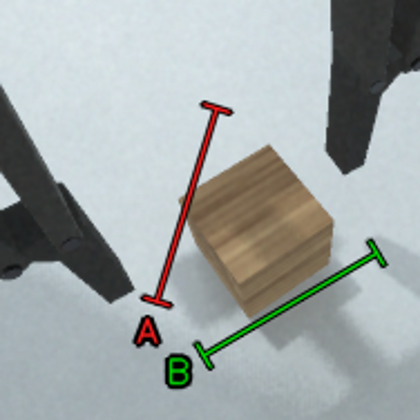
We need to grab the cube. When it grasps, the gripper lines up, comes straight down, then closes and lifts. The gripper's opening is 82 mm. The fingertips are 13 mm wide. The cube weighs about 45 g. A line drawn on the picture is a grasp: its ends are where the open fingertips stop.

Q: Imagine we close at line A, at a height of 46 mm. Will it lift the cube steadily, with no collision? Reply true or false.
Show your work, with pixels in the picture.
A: Open fingertips: (156, 301) and (216, 108)
Way in: clear.
Between the pads: nothing. They close 4 mm short of it.
Answer: false
